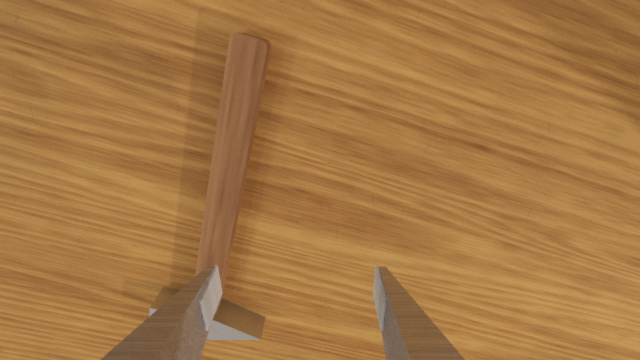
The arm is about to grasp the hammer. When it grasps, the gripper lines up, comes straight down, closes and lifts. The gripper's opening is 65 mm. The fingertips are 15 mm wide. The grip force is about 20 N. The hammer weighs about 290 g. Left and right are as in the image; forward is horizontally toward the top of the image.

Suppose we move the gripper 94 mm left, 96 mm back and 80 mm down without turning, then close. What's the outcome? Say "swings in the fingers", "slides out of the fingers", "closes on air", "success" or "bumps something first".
success

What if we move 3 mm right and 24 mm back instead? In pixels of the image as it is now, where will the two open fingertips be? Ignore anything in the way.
[234, 320] and [376, 320]

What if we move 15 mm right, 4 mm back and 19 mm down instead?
[264, 257] and [398, 257]
